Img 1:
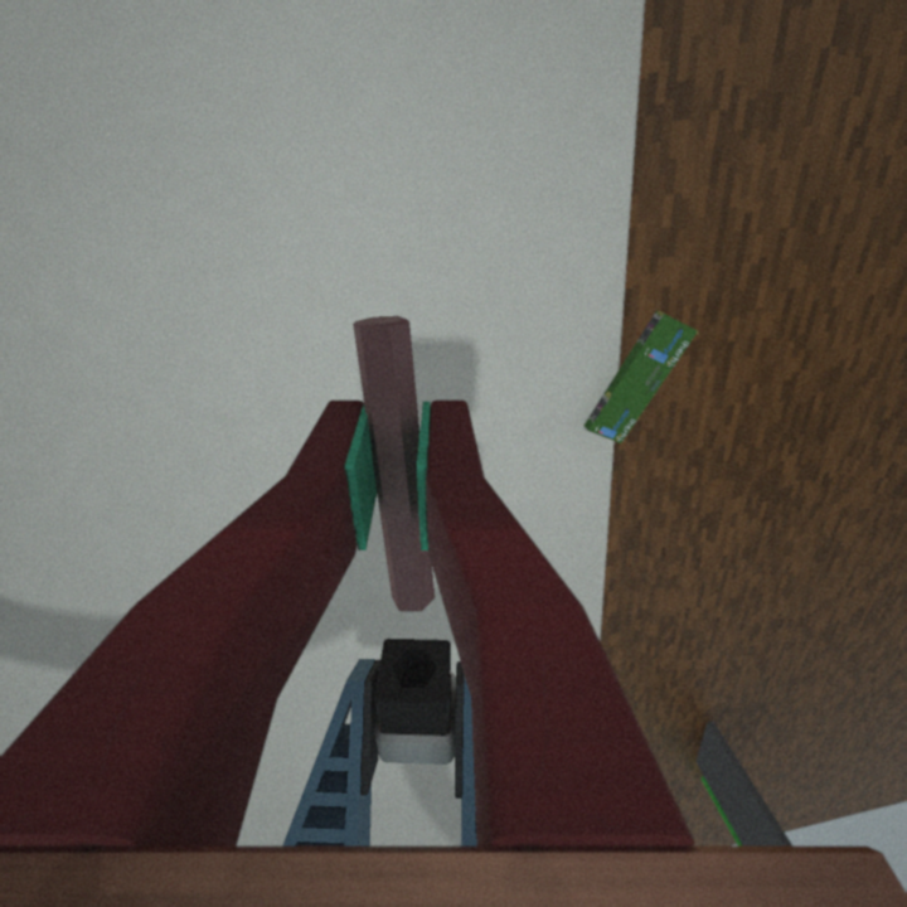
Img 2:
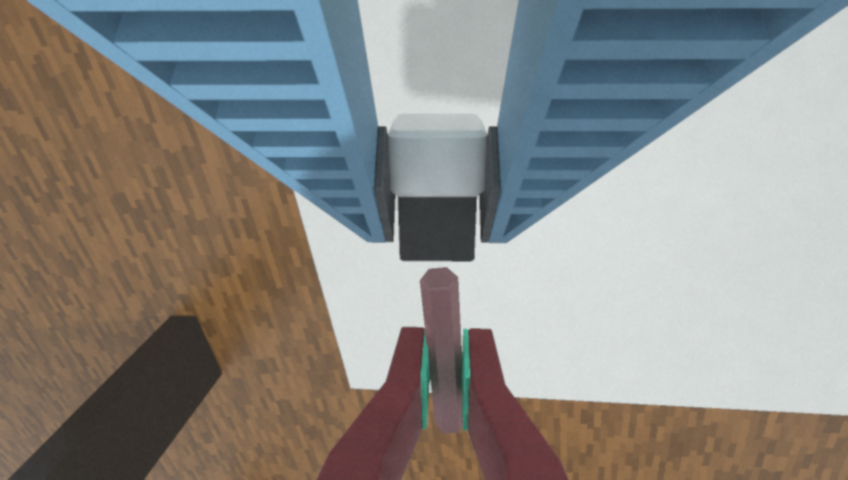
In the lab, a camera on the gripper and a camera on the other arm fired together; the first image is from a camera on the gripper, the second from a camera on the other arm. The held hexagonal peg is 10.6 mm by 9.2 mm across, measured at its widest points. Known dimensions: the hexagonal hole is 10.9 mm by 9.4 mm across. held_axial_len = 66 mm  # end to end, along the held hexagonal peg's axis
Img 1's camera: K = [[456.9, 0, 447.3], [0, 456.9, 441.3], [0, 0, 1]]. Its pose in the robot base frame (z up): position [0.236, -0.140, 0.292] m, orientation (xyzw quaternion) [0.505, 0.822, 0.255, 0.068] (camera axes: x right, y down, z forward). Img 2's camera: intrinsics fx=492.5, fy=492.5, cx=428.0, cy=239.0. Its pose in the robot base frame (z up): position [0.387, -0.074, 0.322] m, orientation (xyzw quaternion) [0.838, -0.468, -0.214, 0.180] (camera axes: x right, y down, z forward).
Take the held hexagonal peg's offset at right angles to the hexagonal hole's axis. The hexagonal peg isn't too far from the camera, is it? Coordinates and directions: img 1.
Yes, it is.

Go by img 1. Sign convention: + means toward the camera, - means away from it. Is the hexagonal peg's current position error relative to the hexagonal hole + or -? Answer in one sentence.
The error is -.

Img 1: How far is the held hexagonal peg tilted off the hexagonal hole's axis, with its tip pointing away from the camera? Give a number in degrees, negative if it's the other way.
-10.5

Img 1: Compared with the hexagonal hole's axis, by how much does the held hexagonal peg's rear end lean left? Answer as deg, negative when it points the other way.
2.1

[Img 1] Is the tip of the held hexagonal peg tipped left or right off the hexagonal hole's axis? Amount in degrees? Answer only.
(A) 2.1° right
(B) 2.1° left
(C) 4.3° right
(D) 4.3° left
A

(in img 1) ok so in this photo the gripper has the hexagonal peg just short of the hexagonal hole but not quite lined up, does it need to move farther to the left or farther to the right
farther to the left

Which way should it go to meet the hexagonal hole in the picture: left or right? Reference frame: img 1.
Left
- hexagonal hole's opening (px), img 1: (414, 668)
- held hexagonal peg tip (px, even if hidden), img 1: (413, 598)
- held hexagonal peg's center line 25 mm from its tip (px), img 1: (403, 510)
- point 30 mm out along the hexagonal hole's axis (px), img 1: (408, 588)
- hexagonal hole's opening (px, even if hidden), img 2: (437, 246)
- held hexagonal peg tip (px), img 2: (438, 277)
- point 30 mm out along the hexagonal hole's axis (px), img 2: (436, 347)
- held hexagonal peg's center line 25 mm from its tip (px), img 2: (443, 340)
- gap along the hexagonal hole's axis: 13.9 mm
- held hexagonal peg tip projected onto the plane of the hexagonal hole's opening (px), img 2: (439, 230)
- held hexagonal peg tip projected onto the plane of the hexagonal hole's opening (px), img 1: (415, 632)

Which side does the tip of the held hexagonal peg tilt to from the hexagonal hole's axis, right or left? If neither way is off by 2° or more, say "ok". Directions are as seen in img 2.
left

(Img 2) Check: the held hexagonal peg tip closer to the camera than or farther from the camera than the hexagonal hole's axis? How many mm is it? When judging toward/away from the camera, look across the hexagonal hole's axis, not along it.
9.4 mm farther

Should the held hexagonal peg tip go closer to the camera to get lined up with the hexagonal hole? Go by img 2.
yes
